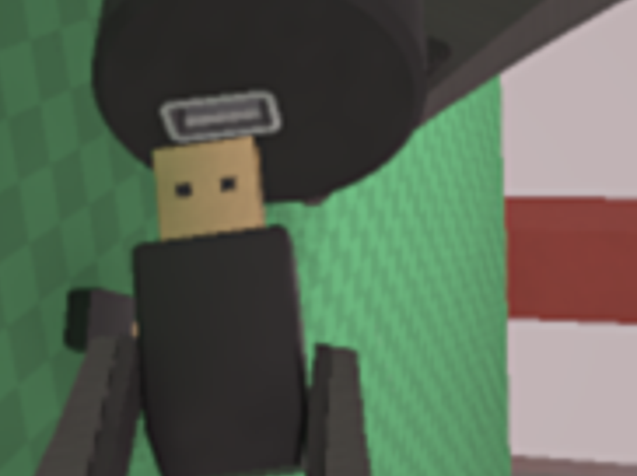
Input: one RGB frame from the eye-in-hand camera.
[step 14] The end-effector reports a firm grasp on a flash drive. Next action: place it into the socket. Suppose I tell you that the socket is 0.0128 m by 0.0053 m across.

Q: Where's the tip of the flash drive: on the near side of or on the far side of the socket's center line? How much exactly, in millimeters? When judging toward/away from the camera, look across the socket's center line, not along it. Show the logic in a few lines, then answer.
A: Tip at (205, 149), socket at (221, 117)
Gap along the axis ≈ 9.1 mm
Pushed straight in, it lands at (210, 95)
Its miss has a component of 20.4 px to the near side
Scale that way ≈ 5.72 px/mm
Offset = 20.4 / 5.72 = 3.6 mm
Final answer: Near side, 3.6 mm
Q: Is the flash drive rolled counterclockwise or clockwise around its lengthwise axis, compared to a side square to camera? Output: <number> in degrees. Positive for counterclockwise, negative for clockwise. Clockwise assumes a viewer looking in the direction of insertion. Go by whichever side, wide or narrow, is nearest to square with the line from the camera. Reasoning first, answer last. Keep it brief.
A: Across its tip, its midline runs from (156, 156) to (254, 142)
Square to the camera, that would run from (155, 153) to (255, 145)
So it's rolled about 9° counterclockwise
Final answer: +9
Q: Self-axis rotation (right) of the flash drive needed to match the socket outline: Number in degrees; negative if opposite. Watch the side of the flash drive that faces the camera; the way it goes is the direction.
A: -3
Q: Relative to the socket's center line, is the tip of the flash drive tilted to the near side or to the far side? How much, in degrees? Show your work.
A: If it were straight, the flash drive would be seen about 47° from end-on
It's seen about 67° from end-on
Its back end leans 67 - 47 = 20° to the far side, so its tip points to the near side
Final answer: Near side, 20 degrees
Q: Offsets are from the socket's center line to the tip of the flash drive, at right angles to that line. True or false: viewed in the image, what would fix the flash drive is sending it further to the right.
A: True
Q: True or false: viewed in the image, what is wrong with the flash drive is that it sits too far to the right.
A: False
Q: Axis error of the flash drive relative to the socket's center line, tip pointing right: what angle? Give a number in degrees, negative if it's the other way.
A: -9
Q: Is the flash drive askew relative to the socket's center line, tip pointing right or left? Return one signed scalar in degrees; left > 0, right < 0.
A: +9
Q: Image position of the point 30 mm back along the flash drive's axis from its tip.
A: (227, 394)
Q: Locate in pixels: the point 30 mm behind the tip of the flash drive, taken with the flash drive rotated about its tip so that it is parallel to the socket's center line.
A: (187, 357)
